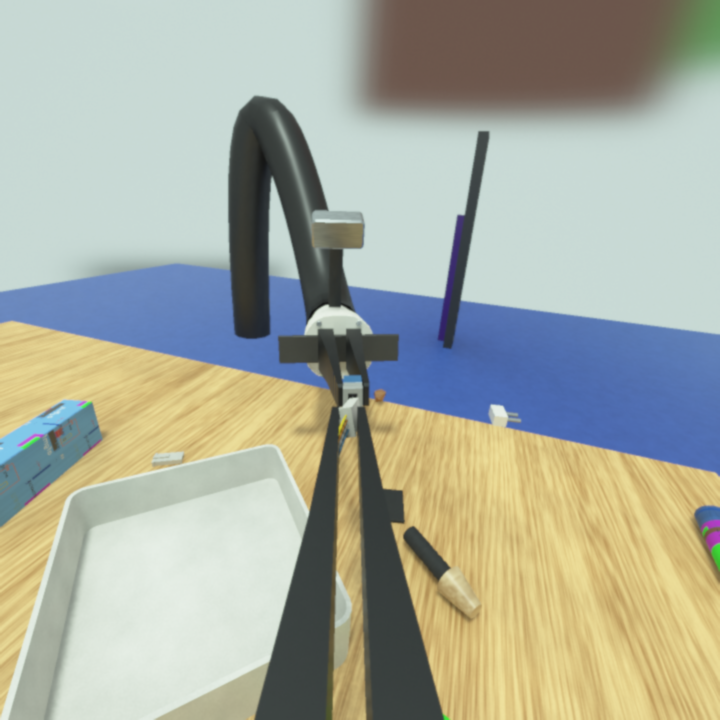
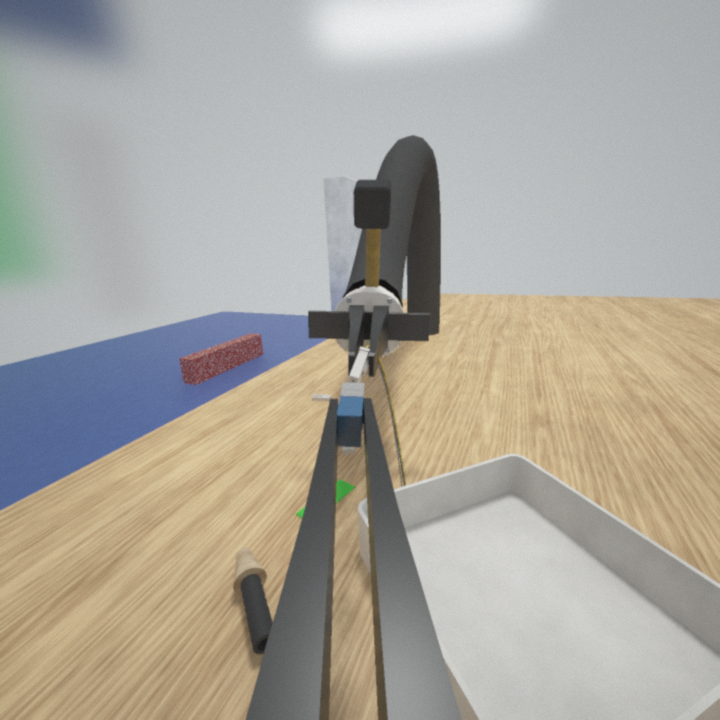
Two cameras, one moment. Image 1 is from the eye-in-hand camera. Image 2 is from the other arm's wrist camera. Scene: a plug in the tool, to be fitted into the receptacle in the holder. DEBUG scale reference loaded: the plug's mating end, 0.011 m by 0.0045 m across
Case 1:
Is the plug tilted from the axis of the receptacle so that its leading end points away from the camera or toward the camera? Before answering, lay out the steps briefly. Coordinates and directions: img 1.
Leading end at [355, 409]
20 mm back along its center line: [348, 420]
If it were straight, that would be at [356, 426]
The difference has a component of 6.4 px toward the camera
At about 2.21 px/mm, that's 6.4 / 2.21 = 2.9 mm
Its back end leans asin(2.9 / 20) = 8° that way, so its leading end points away from the camera
Answer: Away
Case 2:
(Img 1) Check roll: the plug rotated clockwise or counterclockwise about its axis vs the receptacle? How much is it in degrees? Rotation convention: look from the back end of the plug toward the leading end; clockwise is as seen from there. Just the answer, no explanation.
Counterclockwise, 10 deg
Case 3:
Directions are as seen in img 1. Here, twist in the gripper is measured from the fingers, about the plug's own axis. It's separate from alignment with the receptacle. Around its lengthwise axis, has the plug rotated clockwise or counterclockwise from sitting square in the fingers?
Counterclockwise
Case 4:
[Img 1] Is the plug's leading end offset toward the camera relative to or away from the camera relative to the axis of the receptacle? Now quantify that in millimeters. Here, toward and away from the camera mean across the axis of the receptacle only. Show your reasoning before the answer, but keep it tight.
Img 1: leading end at [355, 409], receptacle at [352, 404]
Img 2: leading end at [352, 385], receptacle at [353, 397]
Let g be the gap along the axis, d the offset away from img 1's camera, and s the offset to the right in img 1
s ≈ 1.4 mm
In img 1 it looks 2.5 mm out along the axis: 0.35 g + 0.94 d - 0.01 s = 2.5
In img 2 it looks 5.8 mm out along the axis: 0.56 g - 0.82 d - 0.05 s = 5.8
Solving: g = 9.3 mm, d = -0.8 mm
Answer: Toward, 0.8 mm
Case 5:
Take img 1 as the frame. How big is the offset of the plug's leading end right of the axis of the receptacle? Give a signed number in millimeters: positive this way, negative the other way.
1.4
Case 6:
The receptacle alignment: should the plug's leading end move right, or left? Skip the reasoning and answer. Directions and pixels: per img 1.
Left
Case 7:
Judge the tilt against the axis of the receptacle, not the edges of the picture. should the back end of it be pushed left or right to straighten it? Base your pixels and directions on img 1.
right
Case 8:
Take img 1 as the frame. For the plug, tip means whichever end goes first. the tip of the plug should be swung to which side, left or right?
left
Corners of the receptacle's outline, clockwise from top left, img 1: [348, 393], [357, 393], [357, 414], [348, 414]
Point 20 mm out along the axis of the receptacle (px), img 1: [353, 420]
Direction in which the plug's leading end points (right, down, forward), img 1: [0.14, -0.10, 0.99]
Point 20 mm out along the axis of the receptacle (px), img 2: [356, 375]
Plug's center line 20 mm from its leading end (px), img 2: [361, 361]
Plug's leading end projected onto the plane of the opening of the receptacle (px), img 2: [350, 396]
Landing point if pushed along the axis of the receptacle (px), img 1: [355, 402]
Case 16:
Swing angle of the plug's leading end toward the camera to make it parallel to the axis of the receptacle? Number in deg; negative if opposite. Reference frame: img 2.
9
